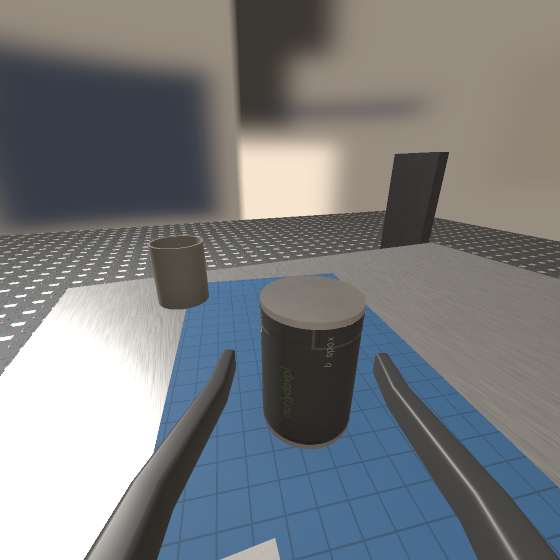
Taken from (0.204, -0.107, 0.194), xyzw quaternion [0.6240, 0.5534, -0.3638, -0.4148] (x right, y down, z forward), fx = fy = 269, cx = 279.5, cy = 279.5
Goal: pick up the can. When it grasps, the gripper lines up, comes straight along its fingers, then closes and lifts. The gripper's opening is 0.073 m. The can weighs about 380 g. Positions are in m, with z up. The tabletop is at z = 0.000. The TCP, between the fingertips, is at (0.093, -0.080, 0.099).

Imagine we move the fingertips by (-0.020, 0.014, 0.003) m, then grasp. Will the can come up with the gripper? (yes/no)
no

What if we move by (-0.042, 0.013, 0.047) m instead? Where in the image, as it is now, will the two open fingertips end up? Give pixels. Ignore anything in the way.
(254, 251) and (374, 252)

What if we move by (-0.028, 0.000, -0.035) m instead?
(239, 374) and (348, 377)

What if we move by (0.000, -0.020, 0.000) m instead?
(197, 362) and (337, 366)

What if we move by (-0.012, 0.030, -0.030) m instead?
(287, 381) and (405, 384)
